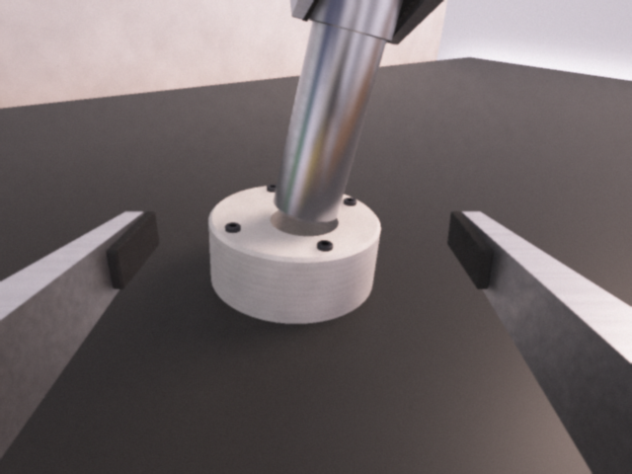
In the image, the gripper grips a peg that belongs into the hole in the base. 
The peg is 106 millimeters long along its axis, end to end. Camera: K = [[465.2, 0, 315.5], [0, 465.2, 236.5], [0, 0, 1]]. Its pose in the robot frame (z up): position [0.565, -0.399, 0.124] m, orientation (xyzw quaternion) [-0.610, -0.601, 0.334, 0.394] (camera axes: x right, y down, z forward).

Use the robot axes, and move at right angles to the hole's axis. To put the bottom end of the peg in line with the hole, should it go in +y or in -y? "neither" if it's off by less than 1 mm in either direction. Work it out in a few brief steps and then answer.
Move right ≈ 0.3 mm, along [0.06, 1.00, 0.00]
Move away from the camera ≈ 1.6 mm, along [-1.00, 0.06, 0.00]
y: 0.3 × 1.0 + 1.6 × 0.06 = 0.4 mm
=> neither
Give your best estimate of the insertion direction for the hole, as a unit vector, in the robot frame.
[0.00, 0.00, -1.00]
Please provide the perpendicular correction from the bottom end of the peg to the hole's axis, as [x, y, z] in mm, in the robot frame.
[-1.6, 0.4, 0.0]
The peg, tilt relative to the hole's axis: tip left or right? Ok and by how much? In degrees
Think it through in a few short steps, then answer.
Tip at (304, 211)
50 mm back along its center line: (332, 98)
If it were straight, that would be at (311, 96)
The difference has a component of 21.4 px right
At about 2.5 px/mm, that's 21.4 / 2.5 = 8.6 mm
Its top leans asin(8.6 / 50) = 10° that way, so its tip points left
=> 10° left
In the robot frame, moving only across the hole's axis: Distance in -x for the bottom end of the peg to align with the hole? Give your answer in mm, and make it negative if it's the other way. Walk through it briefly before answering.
Move right ≈ 0.3 mm, along [0.06, 1.00, 0.00]
Move away from the camera ≈ 1.6 mm, along [-1.00, 0.06, 0.00]
x: 0.3 × 0.06 + 1.6 × -1.0 = -1.6 mm
=> 1.6
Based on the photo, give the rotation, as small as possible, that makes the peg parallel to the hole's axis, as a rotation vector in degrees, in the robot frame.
[10, 3, 0]
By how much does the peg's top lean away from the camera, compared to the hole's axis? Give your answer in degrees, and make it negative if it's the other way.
4
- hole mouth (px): (304, 220)
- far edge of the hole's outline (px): (305, 206)
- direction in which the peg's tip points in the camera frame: [-0.24, 0.89, 0.39]
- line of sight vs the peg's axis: 69°
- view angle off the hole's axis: 64°
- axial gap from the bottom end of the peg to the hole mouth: 5.2 mm
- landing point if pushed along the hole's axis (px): (303, 221)
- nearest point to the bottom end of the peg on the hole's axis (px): (305, 209)
